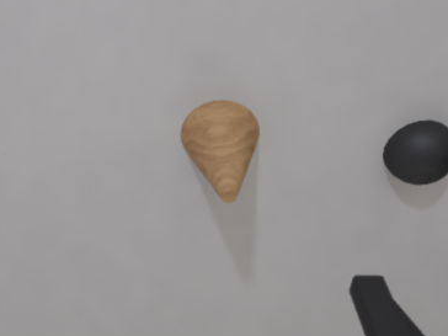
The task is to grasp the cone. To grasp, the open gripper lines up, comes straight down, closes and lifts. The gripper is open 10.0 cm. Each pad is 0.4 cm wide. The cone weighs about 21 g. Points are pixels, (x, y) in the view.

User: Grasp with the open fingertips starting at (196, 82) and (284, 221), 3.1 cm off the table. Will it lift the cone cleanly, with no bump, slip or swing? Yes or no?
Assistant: No
